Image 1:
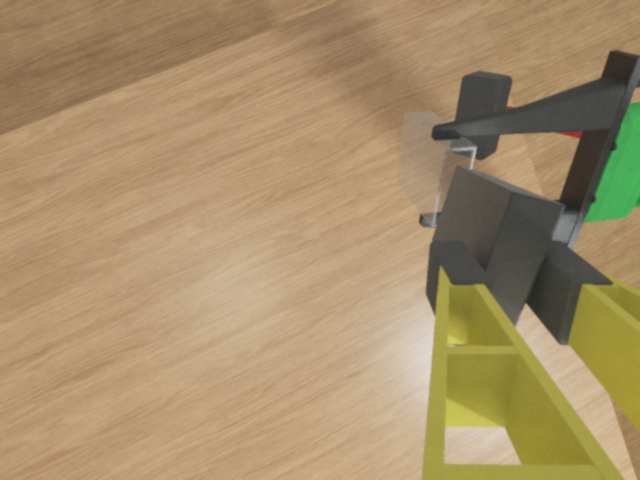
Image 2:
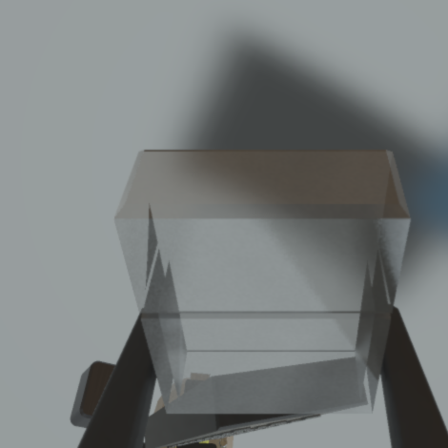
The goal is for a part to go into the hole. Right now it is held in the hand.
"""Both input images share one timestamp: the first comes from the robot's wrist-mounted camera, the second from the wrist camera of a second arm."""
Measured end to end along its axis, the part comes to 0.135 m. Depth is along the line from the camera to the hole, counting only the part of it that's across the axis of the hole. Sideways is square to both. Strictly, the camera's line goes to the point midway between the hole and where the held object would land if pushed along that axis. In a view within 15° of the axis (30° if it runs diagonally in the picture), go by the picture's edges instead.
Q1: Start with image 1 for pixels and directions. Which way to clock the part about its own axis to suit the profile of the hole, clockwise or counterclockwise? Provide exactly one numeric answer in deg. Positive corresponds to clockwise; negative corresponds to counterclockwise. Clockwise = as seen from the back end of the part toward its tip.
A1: -14
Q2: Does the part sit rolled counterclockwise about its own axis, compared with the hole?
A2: no
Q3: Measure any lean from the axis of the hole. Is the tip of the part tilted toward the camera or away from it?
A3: away
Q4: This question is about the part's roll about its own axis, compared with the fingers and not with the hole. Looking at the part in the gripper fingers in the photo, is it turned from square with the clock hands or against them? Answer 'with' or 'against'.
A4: with
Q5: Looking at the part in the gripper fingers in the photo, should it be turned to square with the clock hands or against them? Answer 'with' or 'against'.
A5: against
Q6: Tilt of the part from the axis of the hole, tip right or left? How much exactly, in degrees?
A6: 1 deg right
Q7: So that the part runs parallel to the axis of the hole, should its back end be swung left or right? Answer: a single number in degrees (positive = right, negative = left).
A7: 1
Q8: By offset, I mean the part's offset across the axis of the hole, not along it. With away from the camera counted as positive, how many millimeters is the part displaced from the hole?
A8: 3.1 mm
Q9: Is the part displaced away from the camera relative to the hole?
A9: Yes
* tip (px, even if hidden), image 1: [455, 206]
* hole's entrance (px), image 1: [452, 189]
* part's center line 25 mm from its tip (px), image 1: [460, 213]
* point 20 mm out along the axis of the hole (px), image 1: [469, 206]
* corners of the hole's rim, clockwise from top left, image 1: [447, 152], [471, 151], [457, 221], [435, 223]
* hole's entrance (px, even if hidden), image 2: [270, 378]
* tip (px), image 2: [293, 390]
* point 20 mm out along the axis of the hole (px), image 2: [271, 417]
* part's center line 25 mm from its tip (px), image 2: [264, 400]
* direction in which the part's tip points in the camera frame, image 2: [0.35, -0.48, -0.81]
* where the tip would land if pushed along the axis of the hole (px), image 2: [294, 371]
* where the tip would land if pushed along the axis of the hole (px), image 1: [448, 198]
